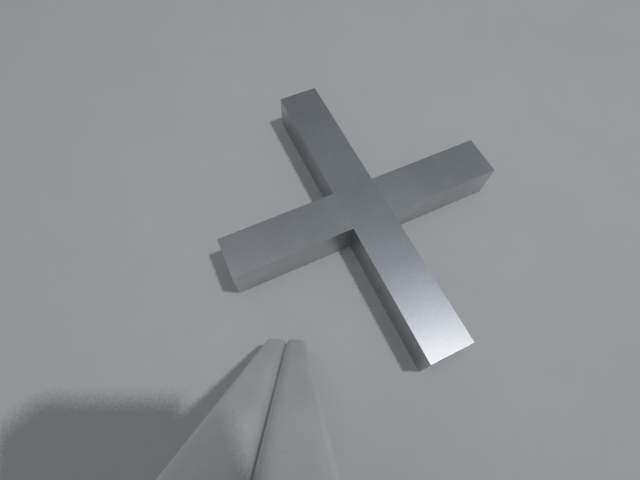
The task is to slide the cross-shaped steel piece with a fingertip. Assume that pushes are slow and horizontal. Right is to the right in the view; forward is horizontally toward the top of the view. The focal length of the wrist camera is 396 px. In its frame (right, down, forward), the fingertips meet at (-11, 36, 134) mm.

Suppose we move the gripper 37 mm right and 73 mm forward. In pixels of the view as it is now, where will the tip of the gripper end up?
(379, 170)

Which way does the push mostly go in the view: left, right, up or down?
up

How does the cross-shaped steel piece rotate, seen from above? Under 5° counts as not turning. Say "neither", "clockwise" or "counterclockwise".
neither

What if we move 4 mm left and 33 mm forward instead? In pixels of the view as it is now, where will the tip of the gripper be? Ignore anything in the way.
(278, 258)
